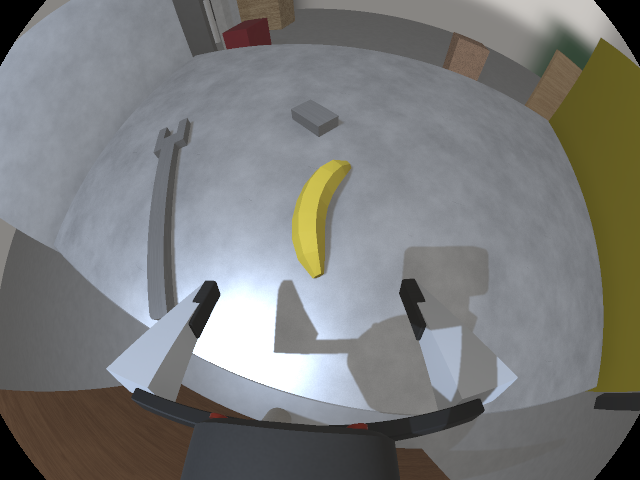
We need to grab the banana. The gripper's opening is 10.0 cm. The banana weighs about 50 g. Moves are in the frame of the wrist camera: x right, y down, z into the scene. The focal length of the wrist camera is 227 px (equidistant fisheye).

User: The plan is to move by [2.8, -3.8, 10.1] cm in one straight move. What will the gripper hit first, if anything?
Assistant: The table

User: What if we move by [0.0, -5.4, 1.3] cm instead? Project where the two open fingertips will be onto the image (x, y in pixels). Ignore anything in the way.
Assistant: [227, 196] and [392, 191]

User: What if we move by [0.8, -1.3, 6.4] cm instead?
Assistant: [259, 257] and [382, 255]

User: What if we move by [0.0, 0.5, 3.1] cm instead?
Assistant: [237, 286] and [384, 284]

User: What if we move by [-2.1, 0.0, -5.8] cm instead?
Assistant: [117, 310] and [399, 330]

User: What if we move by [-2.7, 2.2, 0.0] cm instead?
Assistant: [184, 318] and [350, 326]

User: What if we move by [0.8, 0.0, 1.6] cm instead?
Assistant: [241, 283] and [403, 281]

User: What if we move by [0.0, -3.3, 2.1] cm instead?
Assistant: [231, 230] and [389, 226]
